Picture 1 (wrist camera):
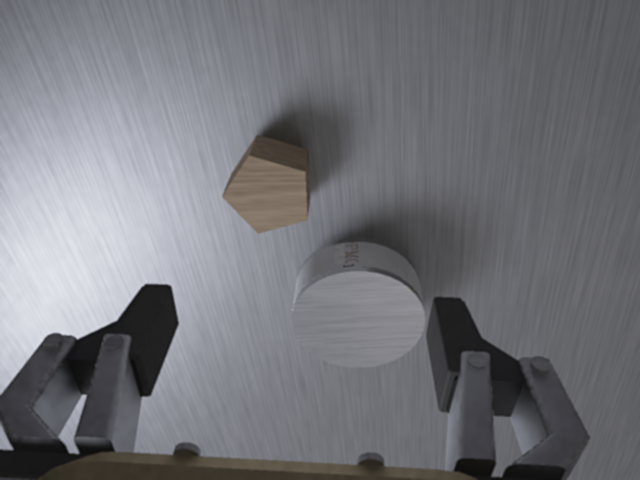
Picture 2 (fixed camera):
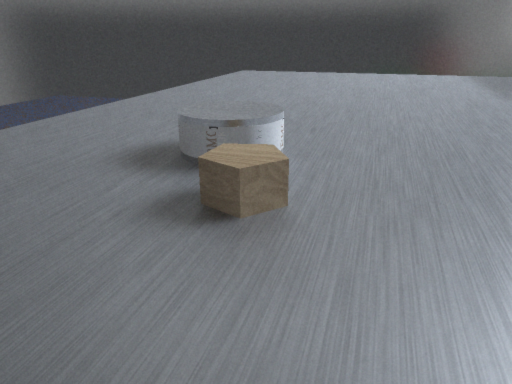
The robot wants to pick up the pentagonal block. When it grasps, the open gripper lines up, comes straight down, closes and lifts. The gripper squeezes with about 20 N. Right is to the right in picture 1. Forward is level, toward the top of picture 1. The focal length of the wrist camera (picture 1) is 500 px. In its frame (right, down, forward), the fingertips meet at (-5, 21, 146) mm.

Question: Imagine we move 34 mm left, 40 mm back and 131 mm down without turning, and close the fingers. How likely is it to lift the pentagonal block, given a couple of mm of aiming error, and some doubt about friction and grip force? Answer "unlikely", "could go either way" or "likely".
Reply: could go either way

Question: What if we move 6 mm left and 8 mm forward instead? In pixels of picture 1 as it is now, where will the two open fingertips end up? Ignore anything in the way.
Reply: (150, 283) and (410, 295)

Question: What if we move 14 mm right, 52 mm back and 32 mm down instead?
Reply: (254, 348) and (438, 357)

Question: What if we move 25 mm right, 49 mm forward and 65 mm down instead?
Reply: (279, 70) and (497, 78)

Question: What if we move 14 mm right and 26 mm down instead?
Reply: (237, 254) and (460, 263)

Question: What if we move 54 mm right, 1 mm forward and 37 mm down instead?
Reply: (358, 235) and (572, 244)

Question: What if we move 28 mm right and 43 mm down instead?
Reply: (284, 226) and (490, 235)
